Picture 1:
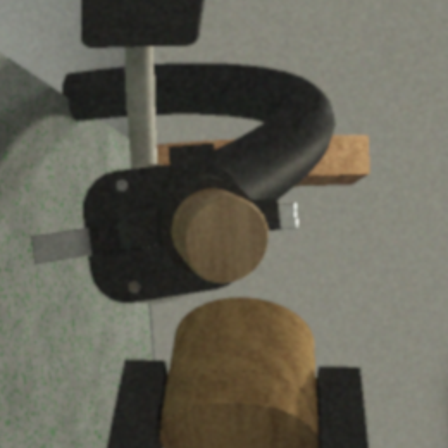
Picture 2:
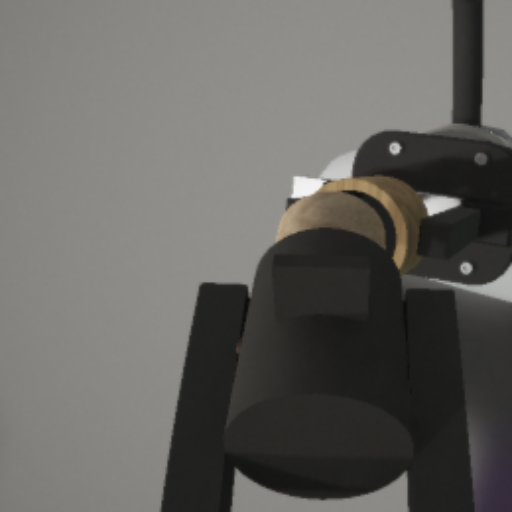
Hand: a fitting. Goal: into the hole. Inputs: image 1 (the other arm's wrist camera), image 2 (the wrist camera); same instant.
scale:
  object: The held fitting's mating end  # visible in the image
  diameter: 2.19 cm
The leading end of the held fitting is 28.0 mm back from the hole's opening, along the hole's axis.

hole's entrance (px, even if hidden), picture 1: (244, 344)
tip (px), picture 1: (227, 241)
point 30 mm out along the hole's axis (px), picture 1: (250, 251)
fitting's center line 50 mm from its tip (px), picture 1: (187, 210)
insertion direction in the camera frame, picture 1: [0.03, 0.74, -0.68]
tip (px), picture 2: (331, 233)
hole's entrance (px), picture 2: (350, 237)
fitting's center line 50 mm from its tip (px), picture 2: (319, 433)
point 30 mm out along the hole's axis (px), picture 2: (301, 254)
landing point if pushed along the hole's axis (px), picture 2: (373, 221)
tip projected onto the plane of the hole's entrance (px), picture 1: (217, 328)
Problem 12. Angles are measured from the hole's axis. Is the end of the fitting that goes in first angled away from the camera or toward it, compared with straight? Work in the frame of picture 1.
toward
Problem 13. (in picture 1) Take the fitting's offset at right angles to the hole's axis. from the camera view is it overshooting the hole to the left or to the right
to the left
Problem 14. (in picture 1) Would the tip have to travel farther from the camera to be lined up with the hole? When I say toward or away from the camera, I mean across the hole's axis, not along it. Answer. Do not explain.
yes
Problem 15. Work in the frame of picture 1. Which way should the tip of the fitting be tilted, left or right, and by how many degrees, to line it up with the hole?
Left, 17.6 degrees
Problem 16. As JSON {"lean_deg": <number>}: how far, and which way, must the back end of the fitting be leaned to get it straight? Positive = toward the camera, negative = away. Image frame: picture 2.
{"lean_deg": -7.8}
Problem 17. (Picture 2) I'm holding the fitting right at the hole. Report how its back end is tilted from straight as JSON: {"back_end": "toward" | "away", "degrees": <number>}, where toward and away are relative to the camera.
{"back_end": "toward", "degrees": 7.8}
